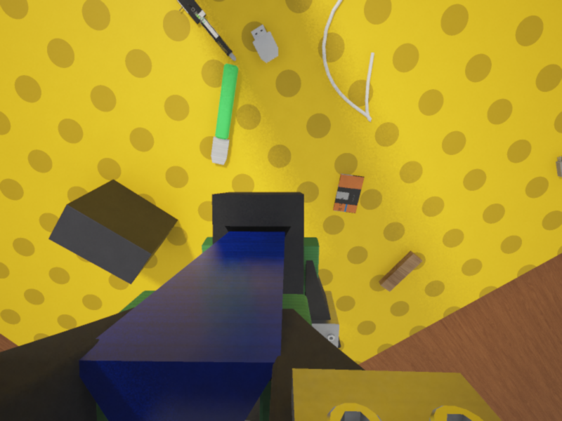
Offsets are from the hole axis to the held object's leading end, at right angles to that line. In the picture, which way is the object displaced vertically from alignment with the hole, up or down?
Down
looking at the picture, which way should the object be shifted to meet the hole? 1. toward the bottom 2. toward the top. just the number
2
